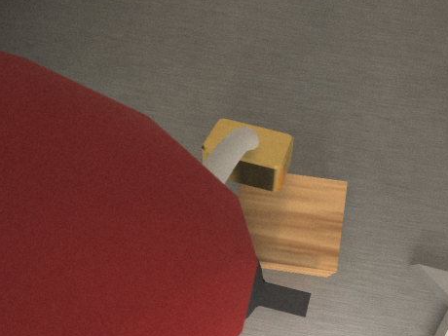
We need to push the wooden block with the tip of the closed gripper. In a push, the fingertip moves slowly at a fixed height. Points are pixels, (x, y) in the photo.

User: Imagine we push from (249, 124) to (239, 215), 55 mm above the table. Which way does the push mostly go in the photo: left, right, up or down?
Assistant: down

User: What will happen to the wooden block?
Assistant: It slides, and turns counterclockwise by about 30° (seen from above).
